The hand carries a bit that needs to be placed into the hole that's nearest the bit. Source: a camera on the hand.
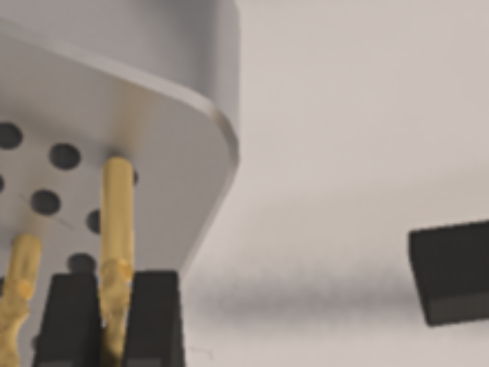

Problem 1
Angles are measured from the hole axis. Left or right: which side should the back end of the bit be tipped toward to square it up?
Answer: Left
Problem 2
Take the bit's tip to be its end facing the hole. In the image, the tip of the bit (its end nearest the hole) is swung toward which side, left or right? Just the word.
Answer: left
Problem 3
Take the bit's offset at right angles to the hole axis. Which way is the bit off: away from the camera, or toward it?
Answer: toward
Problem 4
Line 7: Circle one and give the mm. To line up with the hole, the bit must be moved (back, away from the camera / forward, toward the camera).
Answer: Back, away from the camera, 2.2 mm
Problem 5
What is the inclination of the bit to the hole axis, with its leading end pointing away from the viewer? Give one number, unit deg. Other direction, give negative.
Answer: 1
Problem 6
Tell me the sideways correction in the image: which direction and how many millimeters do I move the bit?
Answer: Right, 0.8 mm
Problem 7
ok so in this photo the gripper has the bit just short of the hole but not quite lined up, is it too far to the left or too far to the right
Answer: too far to the left
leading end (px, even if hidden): (117, 169)
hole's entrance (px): (121, 177)
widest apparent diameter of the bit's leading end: 25 px
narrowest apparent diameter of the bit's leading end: 21 px
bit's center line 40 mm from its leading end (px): (116, 348)
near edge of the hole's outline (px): (123, 163)
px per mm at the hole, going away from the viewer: 5.7
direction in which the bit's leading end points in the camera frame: [-0.07, -0.64, 0.76]
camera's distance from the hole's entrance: 21.1 cm
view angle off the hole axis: 34°
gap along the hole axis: 1.4 mm
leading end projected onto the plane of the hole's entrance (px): (117, 163)
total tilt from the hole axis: 4°
